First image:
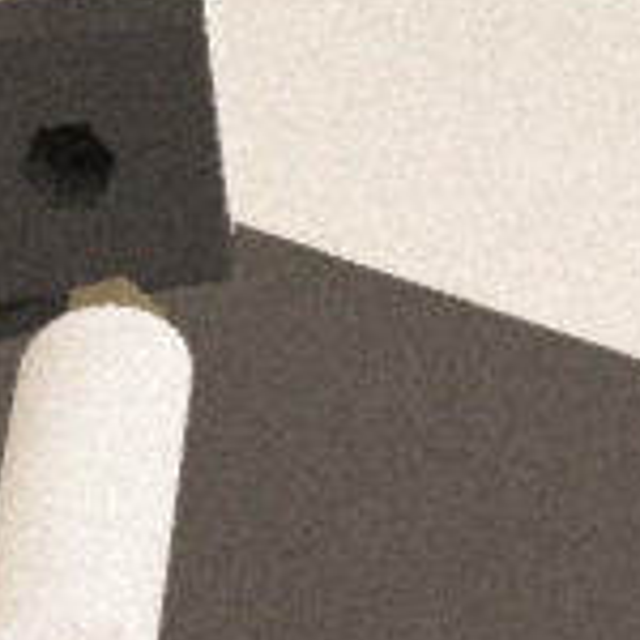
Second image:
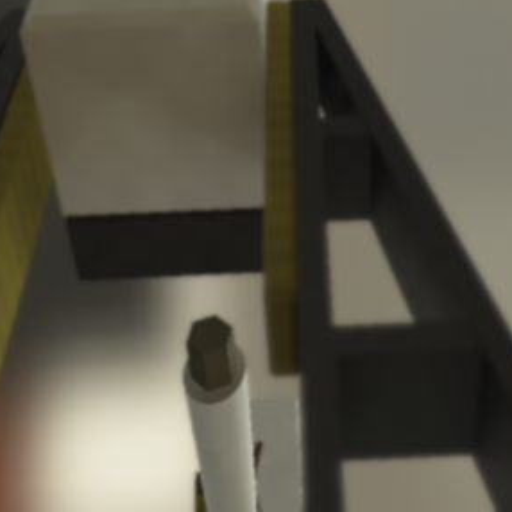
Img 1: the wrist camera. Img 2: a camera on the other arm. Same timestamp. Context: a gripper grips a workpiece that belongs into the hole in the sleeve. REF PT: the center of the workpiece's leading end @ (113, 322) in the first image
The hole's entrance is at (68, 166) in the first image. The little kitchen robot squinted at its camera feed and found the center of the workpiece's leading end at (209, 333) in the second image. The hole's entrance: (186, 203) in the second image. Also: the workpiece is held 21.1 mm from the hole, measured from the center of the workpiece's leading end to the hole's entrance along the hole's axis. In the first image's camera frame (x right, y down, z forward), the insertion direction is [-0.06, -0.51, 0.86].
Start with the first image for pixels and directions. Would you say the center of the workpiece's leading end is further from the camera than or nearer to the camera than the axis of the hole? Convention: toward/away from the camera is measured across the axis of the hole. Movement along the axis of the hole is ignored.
Nearer
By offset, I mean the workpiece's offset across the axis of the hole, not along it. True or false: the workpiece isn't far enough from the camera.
True
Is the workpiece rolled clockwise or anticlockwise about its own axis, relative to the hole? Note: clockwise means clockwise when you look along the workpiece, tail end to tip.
Anticlockwise
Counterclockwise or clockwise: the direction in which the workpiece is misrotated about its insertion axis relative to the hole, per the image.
counterclockwise
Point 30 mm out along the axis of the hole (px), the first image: (17, 411)
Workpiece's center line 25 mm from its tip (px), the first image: (69, 602)
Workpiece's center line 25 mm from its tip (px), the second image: (228, 480)
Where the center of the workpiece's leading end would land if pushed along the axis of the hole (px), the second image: (187, 173)
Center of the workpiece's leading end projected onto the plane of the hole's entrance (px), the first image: (134, 164)
